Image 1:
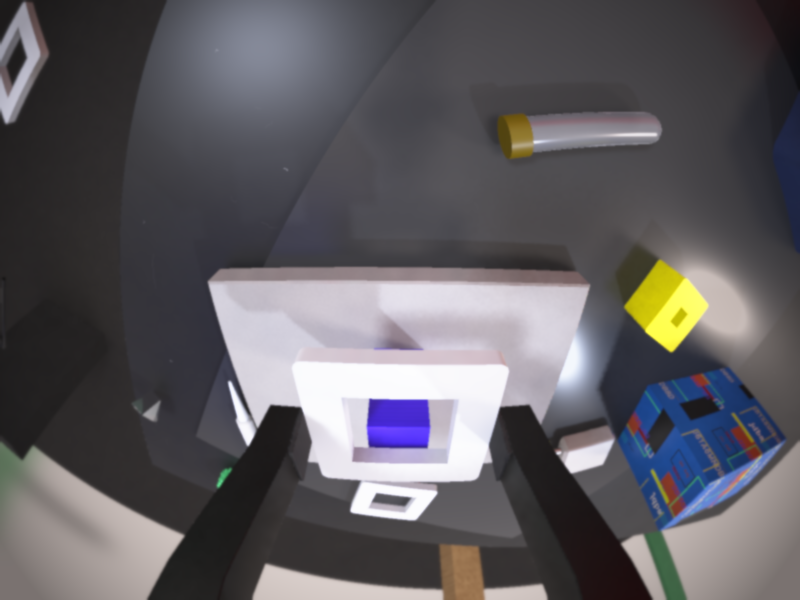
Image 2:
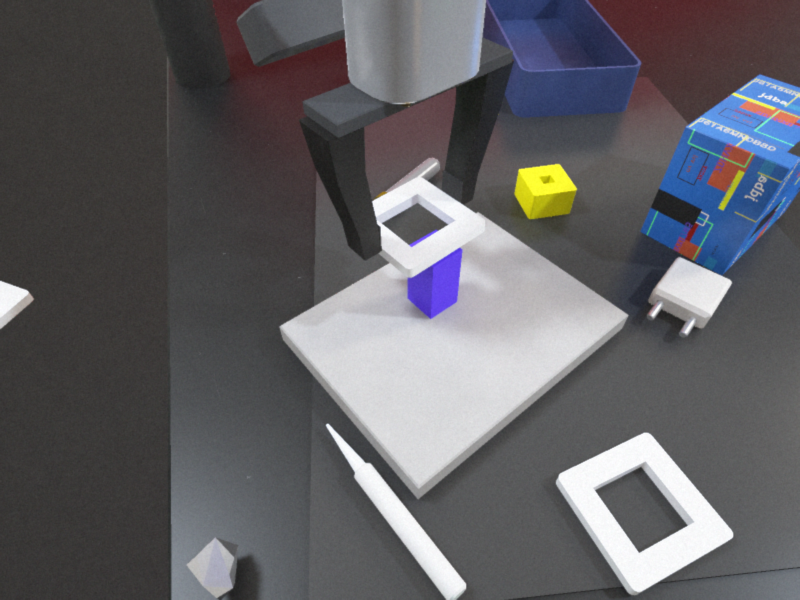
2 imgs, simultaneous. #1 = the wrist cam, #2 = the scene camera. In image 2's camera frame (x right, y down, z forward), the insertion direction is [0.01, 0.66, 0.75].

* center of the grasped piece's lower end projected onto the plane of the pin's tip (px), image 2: (414, 231)
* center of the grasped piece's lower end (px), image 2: (414, 228)
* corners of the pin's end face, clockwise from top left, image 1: (366, 426), (430, 427), (426, 461), (369, 461)
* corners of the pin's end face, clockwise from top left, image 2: (407, 246), (436, 229), (462, 249), (433, 267)
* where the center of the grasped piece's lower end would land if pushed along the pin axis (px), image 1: (400, 414)
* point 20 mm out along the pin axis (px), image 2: (436, 217)
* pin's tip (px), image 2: (434, 247)
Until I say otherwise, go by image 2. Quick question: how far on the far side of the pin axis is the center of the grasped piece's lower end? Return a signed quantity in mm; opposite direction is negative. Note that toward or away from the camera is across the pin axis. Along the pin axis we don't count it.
13
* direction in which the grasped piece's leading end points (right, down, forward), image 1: [0.02, -0.49, 0.87]
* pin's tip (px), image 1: (398, 445)
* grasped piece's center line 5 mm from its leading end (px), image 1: (399, 432)
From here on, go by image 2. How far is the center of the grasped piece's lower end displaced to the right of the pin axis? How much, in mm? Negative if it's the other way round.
-11
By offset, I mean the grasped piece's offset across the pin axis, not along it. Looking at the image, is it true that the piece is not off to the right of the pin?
Yes
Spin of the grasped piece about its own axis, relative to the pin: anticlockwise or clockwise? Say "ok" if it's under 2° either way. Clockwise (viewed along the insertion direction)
ok
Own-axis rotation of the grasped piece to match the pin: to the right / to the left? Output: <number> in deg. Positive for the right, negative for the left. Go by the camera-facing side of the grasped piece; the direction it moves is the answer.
-1
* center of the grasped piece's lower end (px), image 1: (400, 419)
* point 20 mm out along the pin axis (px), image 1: (398, 497)
